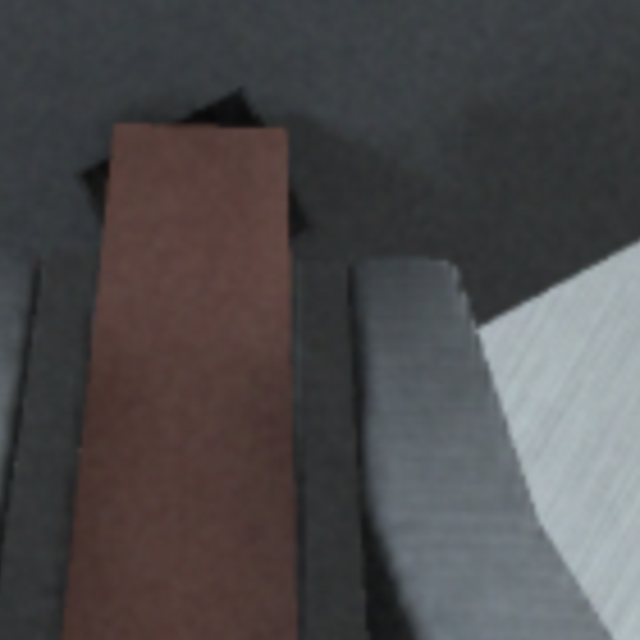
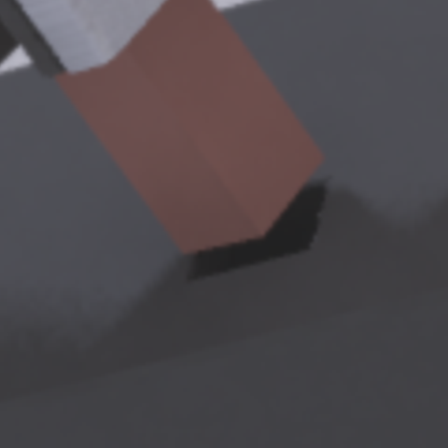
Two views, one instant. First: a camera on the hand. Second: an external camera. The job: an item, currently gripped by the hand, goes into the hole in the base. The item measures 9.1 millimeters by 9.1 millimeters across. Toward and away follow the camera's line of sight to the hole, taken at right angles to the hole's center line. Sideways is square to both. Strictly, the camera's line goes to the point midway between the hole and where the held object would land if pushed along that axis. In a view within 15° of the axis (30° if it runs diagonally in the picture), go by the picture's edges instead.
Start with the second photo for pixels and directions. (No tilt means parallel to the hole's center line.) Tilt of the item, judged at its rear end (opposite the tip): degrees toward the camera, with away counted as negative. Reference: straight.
-7°
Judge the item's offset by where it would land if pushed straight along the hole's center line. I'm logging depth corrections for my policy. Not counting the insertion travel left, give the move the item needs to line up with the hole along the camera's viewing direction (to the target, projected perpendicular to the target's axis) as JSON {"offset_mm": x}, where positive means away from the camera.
{"offset_mm": -0.8}
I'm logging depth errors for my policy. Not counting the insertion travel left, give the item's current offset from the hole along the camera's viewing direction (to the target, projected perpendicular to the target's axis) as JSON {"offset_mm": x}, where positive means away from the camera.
{"offset_mm": 0.8}
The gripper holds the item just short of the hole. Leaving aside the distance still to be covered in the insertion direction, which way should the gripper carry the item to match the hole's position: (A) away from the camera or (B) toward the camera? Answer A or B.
B
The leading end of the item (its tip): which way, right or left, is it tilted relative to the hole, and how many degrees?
Right, 11°
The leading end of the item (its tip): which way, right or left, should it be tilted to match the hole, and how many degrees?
Left, 11°
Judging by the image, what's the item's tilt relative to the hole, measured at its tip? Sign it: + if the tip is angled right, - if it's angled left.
11°
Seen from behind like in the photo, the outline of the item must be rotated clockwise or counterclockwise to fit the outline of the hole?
counterclockwise
